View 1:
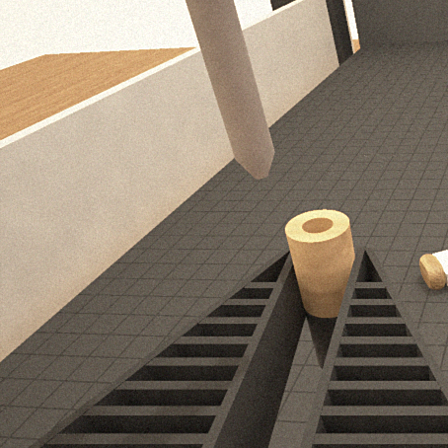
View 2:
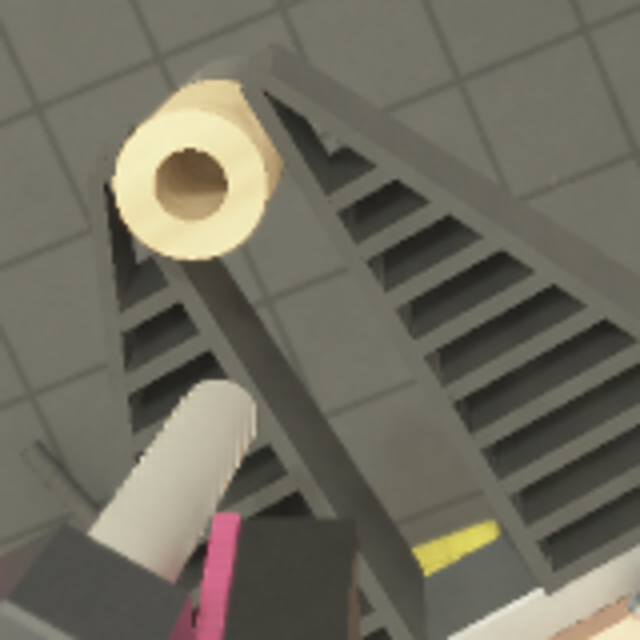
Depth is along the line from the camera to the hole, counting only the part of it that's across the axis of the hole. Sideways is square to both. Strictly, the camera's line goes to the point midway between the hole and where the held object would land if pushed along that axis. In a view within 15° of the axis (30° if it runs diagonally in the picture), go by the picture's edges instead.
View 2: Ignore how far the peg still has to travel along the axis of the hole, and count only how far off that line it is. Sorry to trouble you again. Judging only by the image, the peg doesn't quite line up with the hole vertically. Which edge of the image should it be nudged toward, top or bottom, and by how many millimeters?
Top, 16.4 mm
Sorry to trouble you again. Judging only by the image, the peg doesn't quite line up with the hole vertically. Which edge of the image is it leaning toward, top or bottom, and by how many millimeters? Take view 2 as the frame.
Bottom, 16.4 mm
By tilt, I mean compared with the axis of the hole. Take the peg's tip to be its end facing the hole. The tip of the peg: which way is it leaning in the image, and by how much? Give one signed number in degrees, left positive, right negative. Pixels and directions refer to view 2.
-3°
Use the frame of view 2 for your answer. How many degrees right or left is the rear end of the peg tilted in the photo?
3° left.
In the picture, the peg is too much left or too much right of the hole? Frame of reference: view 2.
Too much right
